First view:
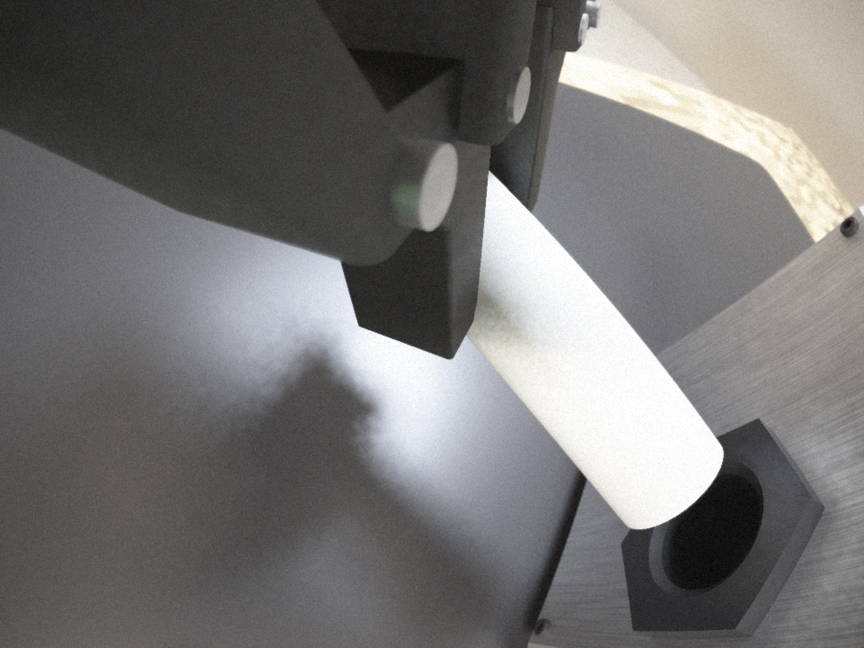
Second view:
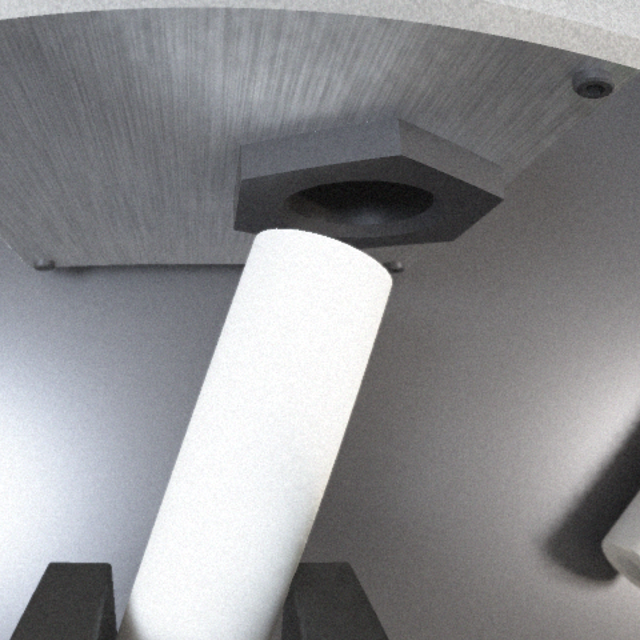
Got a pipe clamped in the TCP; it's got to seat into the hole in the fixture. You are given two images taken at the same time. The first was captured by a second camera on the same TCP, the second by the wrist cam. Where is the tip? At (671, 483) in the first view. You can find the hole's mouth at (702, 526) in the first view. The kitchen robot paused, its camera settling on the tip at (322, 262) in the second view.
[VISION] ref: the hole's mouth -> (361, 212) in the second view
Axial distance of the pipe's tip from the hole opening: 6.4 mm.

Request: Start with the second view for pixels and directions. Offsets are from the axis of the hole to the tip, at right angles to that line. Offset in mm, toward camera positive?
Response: -0.8 mm

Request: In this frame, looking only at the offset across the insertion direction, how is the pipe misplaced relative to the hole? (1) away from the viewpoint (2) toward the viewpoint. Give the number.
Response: 1

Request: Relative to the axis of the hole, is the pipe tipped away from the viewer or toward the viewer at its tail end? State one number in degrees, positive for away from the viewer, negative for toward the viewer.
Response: -5.4

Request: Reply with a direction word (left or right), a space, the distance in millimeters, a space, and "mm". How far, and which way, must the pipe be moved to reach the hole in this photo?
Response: right 5.1 mm

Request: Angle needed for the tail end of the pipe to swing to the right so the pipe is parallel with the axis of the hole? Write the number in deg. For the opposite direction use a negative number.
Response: 18.5

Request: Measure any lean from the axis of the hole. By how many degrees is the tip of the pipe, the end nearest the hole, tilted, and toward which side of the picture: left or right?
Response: 18.5° to the right
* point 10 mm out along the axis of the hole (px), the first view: (659, 499)
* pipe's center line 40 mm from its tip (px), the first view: (496, 271)
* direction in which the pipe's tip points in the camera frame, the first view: [0.64, 0.76, -0.13]
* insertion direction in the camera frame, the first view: [0.83, 0.55, 0.05]
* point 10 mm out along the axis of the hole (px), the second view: (365, 288)
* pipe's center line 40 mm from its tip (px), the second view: (218, 568)
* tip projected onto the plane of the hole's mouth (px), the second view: (321, 215)
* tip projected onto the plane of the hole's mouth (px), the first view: (697, 500)
